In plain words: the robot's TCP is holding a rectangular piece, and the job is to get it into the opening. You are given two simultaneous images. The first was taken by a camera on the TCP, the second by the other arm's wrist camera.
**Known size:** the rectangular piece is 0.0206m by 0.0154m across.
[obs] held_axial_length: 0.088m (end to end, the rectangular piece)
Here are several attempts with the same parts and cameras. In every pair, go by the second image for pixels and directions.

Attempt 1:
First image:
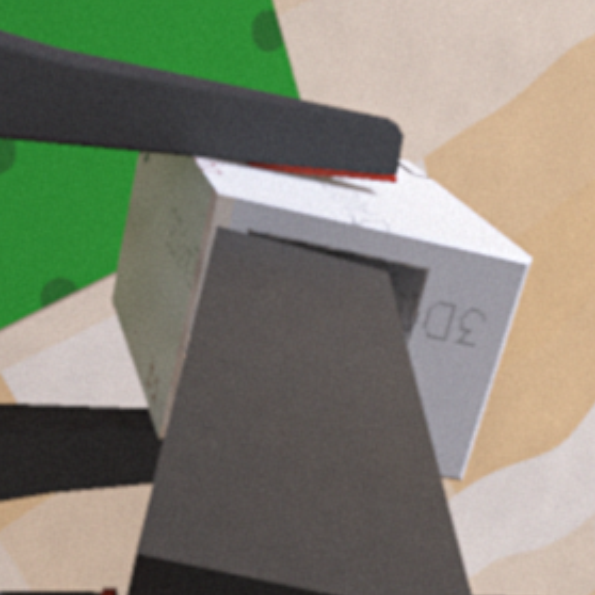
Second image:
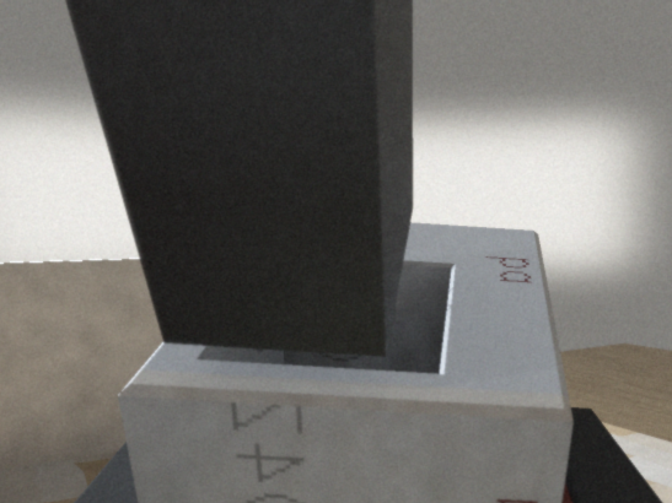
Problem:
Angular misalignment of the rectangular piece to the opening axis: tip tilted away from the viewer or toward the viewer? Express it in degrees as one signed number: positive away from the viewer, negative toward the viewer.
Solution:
+13
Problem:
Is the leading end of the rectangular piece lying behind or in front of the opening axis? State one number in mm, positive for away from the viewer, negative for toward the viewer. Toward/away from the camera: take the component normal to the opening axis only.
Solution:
-5.8
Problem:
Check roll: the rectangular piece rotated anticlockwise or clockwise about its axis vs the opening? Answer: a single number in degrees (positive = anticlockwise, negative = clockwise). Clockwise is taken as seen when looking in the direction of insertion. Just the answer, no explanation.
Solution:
0

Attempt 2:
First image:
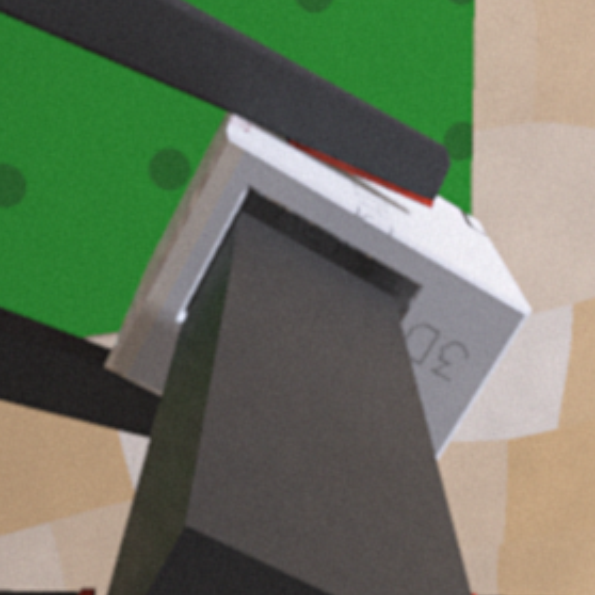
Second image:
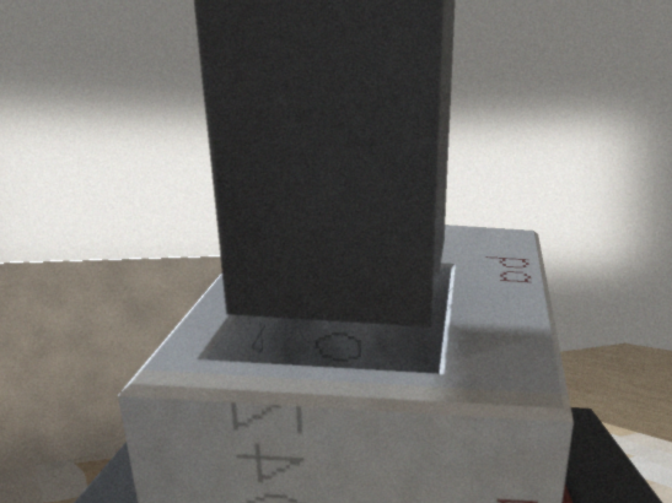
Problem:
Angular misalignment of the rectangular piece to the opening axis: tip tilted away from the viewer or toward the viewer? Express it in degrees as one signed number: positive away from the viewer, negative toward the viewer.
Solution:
0
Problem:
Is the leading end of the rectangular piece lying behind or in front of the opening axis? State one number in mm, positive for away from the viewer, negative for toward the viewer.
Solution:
-1.3
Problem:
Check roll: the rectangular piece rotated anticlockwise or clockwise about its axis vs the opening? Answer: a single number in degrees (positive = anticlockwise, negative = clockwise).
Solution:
0

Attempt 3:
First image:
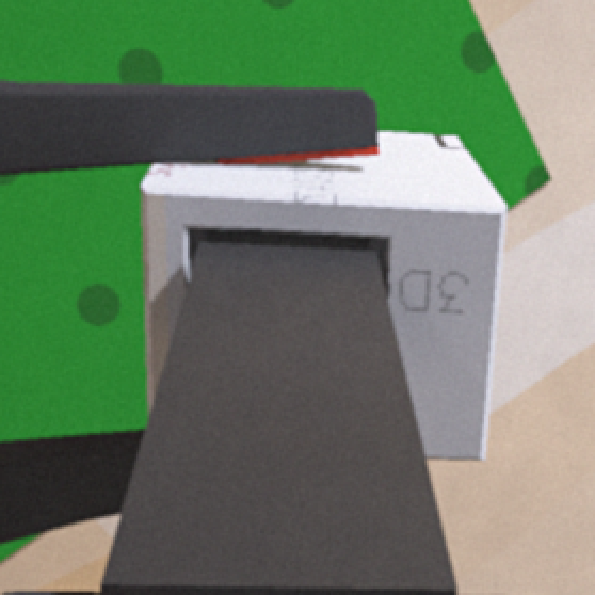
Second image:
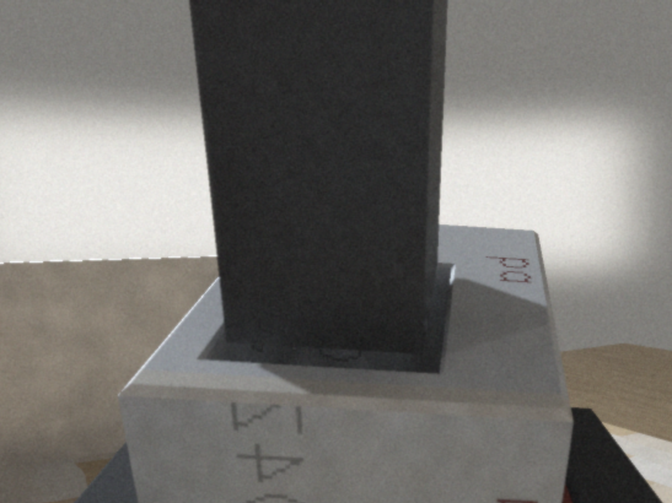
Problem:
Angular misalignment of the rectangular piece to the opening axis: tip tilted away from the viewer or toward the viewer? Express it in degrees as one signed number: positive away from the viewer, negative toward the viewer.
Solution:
0
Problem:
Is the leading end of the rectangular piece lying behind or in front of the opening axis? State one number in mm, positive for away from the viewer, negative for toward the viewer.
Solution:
0.0
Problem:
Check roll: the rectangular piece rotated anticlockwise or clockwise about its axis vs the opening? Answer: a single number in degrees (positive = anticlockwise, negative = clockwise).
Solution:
0

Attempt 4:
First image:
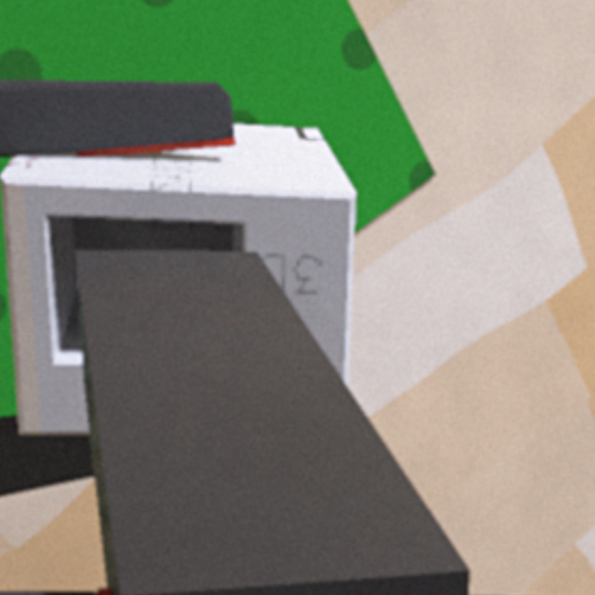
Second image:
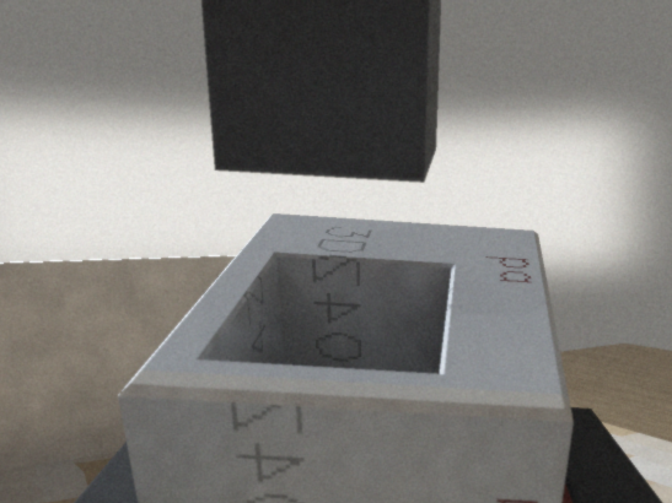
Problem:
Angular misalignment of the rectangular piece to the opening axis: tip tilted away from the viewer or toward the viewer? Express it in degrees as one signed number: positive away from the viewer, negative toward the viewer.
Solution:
-6
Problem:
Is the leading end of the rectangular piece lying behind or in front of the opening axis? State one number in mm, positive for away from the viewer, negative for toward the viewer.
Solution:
+2.8
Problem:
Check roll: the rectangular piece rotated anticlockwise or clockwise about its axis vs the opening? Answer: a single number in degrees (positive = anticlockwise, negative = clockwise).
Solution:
+1

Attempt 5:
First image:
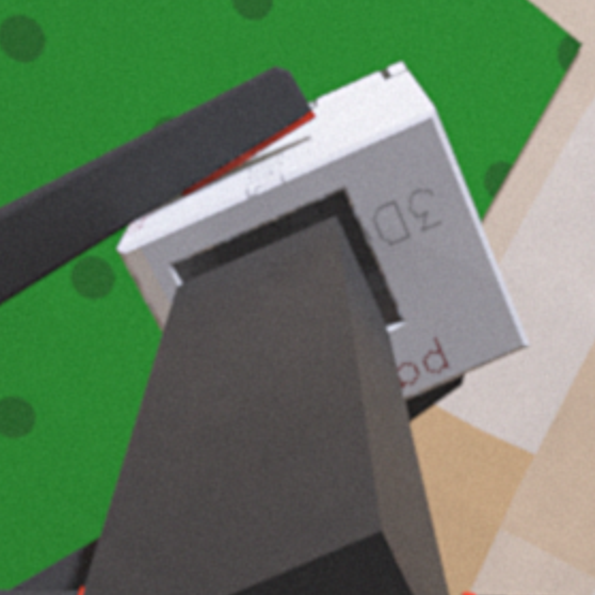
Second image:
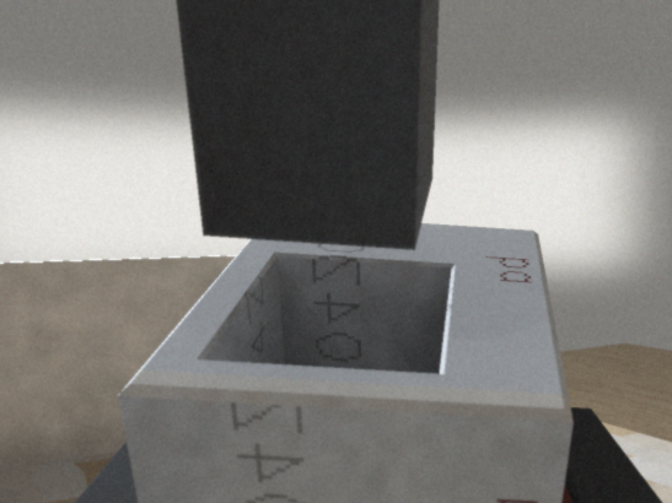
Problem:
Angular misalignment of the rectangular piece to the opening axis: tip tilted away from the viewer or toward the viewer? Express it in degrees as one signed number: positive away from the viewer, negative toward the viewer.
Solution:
0
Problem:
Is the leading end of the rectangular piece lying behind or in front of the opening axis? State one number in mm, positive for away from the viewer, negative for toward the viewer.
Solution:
-0.1
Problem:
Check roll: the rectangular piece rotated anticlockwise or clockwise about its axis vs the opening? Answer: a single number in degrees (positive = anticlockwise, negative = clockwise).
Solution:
0

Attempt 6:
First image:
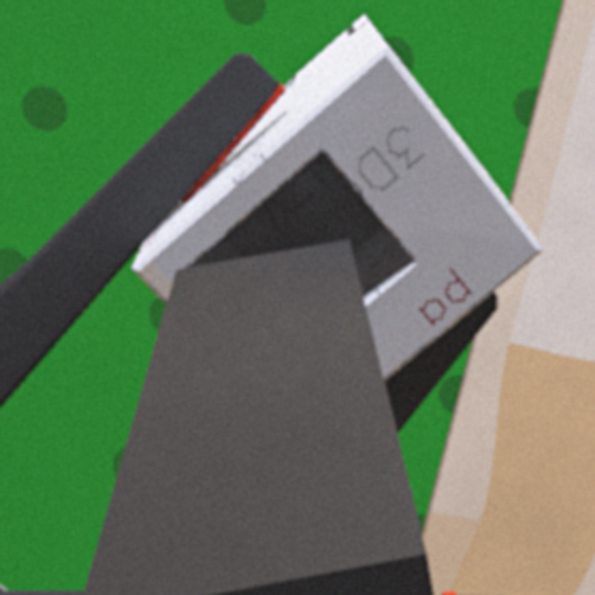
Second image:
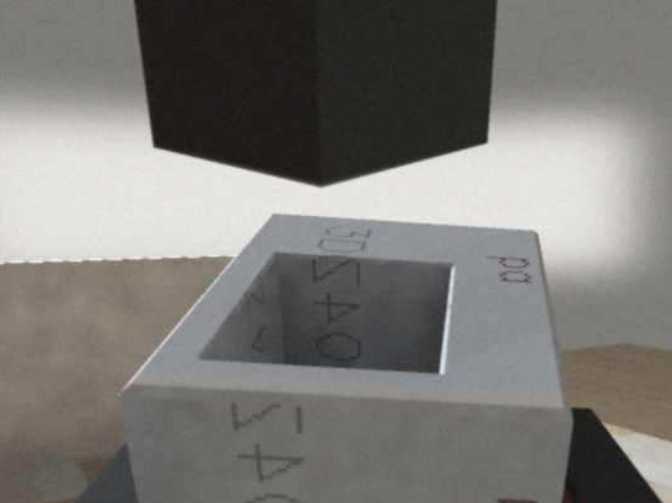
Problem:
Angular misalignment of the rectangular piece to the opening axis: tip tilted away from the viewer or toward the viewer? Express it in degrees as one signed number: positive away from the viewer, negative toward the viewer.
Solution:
-1
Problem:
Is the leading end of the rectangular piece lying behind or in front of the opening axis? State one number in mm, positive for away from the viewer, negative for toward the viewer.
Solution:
-4.0
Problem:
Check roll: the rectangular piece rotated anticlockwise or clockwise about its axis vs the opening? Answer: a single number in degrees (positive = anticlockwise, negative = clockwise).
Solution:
-30
